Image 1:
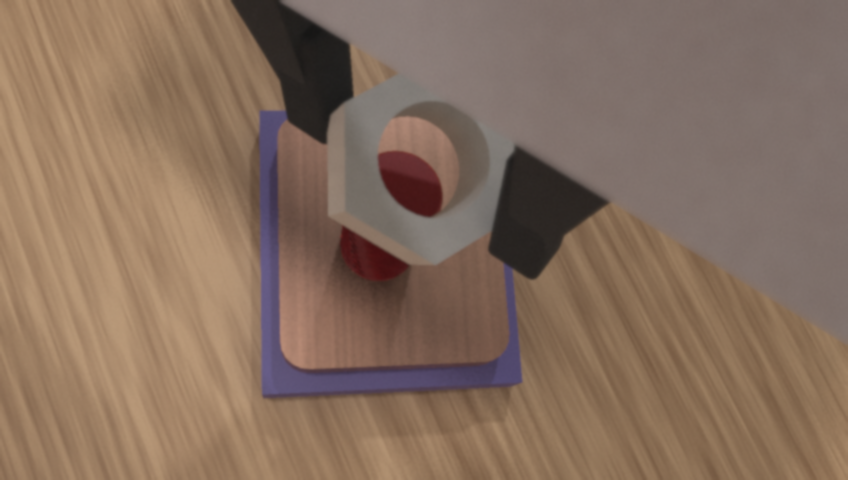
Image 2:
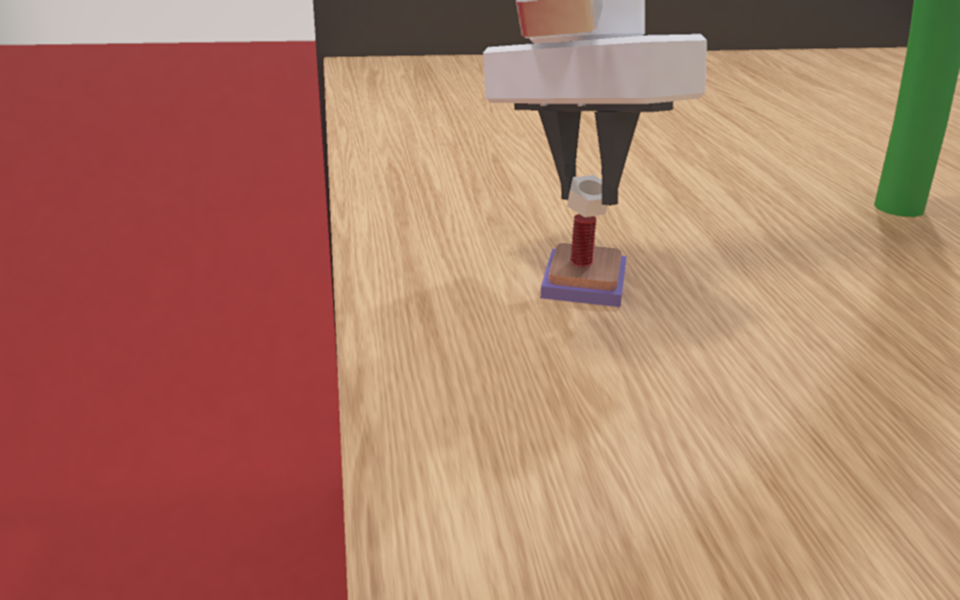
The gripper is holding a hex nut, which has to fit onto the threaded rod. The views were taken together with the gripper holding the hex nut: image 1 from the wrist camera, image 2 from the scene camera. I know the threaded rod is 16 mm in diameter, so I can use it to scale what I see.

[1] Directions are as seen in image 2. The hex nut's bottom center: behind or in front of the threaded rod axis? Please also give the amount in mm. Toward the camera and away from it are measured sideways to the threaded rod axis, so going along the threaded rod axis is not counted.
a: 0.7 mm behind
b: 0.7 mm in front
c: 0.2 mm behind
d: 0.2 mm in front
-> a

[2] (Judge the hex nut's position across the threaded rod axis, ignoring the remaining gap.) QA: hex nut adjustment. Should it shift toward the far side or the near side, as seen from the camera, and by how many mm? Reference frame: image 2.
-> Near side, 0.7 mm

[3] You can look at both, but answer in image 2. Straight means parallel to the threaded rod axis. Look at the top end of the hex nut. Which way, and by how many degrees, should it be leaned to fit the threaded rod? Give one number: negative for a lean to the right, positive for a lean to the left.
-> +6°

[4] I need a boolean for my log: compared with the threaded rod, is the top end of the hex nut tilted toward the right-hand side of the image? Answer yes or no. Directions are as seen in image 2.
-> yes

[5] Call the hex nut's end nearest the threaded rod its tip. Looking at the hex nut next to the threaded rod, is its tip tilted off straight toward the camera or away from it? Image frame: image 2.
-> Its tip is tilted off away from the camera.

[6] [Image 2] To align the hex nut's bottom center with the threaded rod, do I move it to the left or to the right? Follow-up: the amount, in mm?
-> left, 0.7 mm

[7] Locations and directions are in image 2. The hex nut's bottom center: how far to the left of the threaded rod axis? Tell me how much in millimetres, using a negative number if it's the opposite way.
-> -0.7
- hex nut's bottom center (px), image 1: (408, 169)
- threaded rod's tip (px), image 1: (397, 192)
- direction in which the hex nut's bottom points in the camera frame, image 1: [-0.28, 0.02, 0.96]
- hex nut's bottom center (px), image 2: (587, 204)
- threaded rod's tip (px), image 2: (585, 217)
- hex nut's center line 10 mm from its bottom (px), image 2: (590, 192)
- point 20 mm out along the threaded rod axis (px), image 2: (587, 189)
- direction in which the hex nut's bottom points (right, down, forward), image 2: [-0.09, 0.72, 0.69]
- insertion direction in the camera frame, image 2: [-0.02, 0.88, 0.47]
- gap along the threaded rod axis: 9.2 mm
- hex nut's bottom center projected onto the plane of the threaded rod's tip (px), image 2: (586, 216)
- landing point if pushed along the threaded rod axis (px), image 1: (401, 188)

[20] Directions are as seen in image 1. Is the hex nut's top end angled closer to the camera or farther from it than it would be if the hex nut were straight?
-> It's angled closer to the camera.

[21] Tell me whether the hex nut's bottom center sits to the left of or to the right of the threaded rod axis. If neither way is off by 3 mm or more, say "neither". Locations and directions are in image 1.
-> neither

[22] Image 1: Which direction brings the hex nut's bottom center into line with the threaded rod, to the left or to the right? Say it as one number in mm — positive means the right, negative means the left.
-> -0.3
